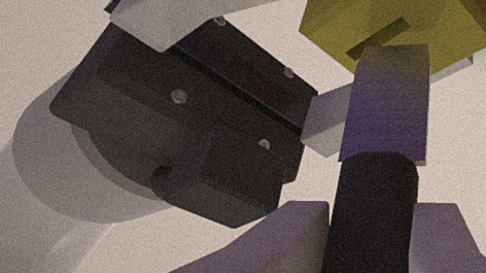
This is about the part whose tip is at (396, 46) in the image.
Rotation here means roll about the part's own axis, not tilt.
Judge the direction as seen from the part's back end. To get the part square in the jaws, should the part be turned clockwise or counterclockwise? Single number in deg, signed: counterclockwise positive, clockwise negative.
-6
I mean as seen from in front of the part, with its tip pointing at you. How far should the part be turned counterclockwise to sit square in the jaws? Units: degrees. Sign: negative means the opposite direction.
6
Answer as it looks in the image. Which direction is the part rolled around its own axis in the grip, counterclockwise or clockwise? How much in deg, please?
6° counterclockwise
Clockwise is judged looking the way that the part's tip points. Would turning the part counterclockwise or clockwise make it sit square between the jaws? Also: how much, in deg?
6° clockwise
